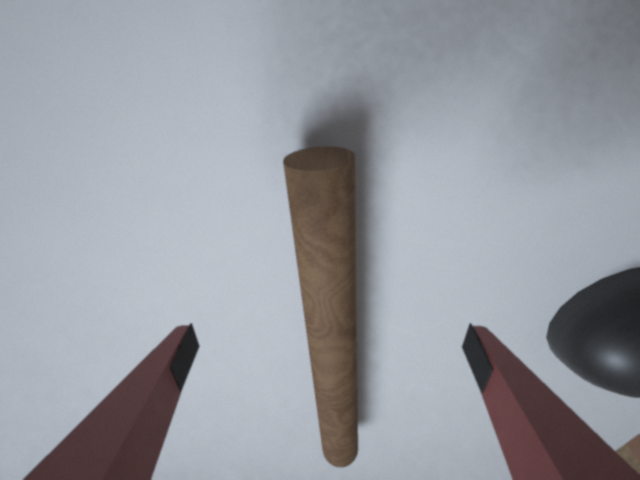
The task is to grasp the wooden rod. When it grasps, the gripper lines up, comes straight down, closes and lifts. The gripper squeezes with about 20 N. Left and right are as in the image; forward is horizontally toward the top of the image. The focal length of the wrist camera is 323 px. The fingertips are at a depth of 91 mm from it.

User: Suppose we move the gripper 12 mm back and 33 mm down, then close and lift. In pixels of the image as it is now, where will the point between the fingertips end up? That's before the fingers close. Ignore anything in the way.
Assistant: [329, 288]

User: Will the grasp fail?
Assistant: Yes

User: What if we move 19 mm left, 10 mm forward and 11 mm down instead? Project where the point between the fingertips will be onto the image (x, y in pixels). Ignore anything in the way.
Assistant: [264, 280]

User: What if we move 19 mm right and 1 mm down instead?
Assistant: [393, 331]

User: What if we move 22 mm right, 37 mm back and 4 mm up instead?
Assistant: [391, 419]

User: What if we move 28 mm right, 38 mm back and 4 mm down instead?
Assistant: [404, 399]
